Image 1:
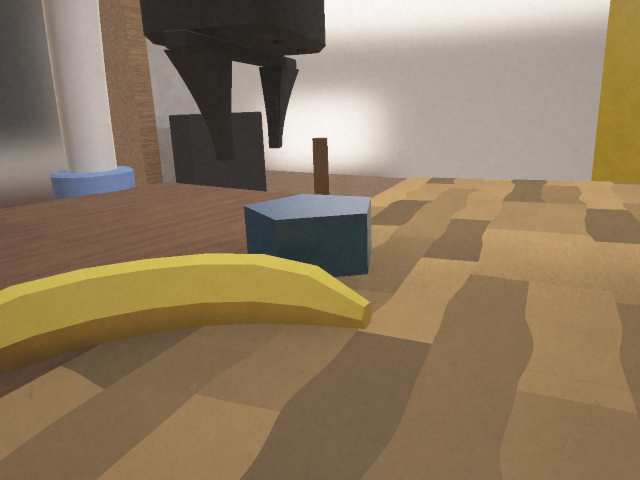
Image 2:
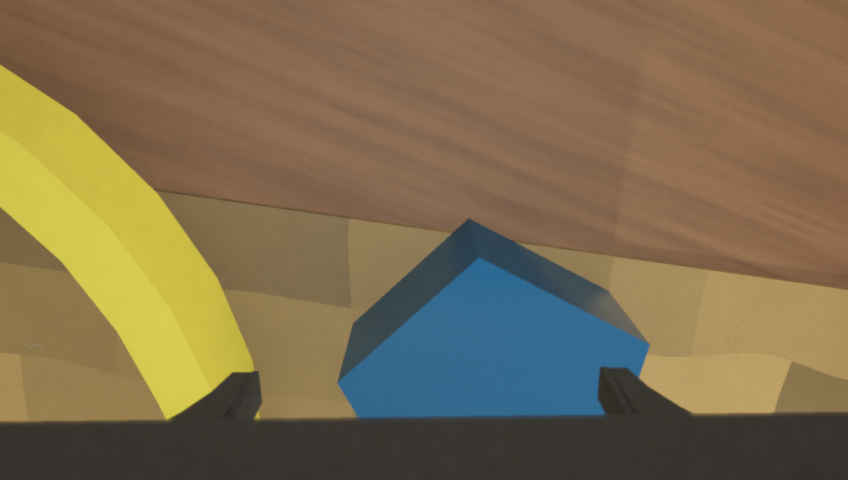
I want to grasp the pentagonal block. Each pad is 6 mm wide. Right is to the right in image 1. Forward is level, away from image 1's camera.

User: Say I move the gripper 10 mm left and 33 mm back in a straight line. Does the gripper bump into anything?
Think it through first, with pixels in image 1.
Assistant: Path of the gripper's tip: [253, 153] to [220, 160]
Height above the table: 60 mm to 60 mm
Nothing is in the way.
Answer: No.
